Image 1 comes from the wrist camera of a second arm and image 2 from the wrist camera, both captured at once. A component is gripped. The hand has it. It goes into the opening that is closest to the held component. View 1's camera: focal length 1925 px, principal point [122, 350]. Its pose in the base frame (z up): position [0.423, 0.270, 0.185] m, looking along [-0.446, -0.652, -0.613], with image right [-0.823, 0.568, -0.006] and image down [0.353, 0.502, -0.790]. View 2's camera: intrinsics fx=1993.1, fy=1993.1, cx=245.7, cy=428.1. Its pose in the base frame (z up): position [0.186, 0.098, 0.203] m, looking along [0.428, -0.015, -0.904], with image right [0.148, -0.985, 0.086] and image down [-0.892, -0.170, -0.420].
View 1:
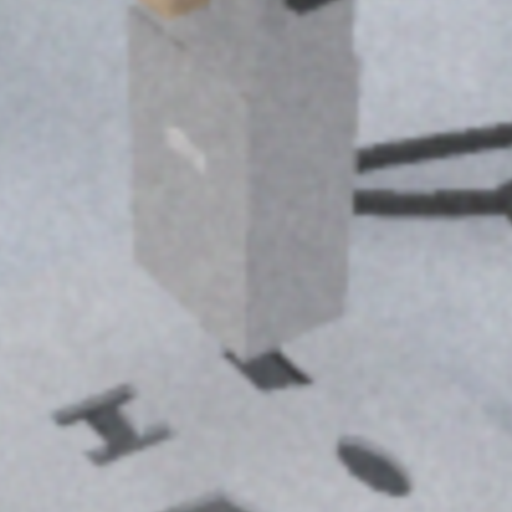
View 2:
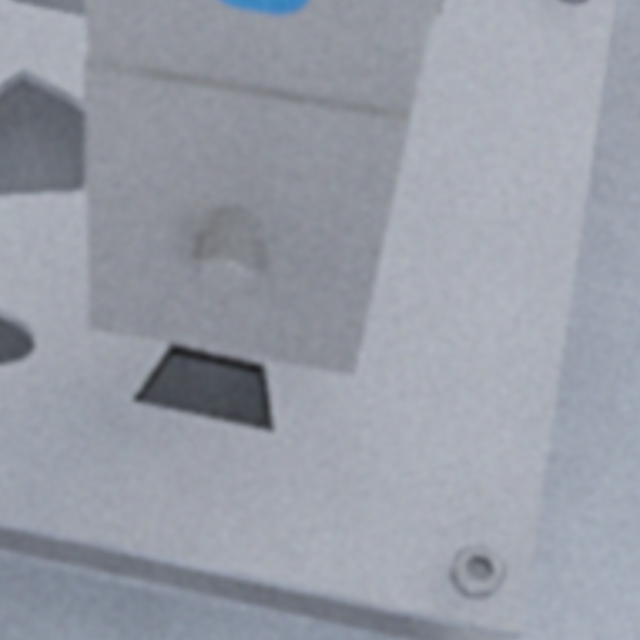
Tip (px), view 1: [236, 334]
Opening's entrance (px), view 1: [262, 363]
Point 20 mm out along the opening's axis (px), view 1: [268, 251]
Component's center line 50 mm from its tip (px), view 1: [241, 34]
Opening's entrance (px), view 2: [210, 384]
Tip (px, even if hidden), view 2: [231, 324]
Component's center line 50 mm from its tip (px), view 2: [263, 16]
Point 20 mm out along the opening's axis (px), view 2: [224, 295]
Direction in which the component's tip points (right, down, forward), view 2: [-0.06, 0.47, 0.88]
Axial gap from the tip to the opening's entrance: 6.5 mm
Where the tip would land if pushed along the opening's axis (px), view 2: [226, 352]
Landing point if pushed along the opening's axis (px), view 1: [235, 370]
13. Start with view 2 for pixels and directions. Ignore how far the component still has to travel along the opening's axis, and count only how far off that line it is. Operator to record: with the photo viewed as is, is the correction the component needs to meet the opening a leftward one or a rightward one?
Leftward
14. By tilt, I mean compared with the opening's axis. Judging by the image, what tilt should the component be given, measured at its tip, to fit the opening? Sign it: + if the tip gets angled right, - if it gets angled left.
-2°
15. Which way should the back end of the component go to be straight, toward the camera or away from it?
Toward the camera, by 3°.
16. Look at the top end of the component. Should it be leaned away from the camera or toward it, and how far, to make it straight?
Toward the camera, 3 degrees
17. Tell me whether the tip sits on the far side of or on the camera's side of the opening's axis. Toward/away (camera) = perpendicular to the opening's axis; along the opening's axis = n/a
Far side
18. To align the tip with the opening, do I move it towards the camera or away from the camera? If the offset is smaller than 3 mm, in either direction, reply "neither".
Towards
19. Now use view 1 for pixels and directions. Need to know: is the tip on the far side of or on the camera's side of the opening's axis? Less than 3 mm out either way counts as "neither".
neither
